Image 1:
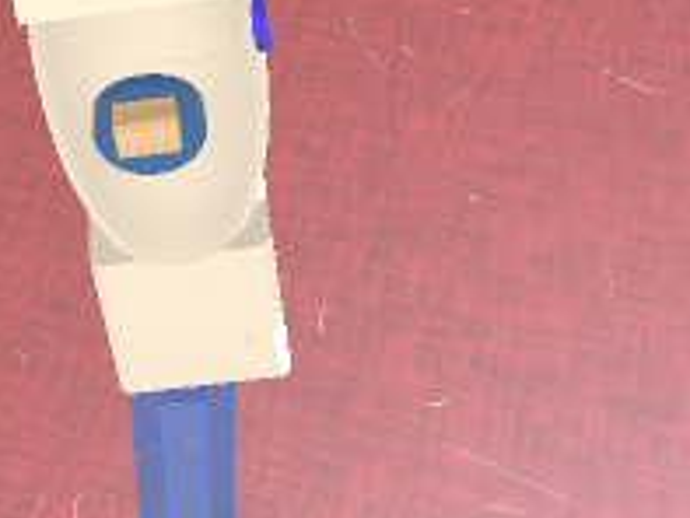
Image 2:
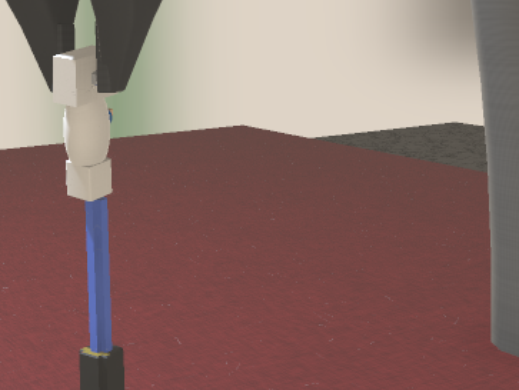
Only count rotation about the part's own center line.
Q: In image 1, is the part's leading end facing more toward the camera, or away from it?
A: away

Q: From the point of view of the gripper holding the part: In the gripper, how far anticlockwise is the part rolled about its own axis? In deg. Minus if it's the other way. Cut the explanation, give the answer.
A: -1
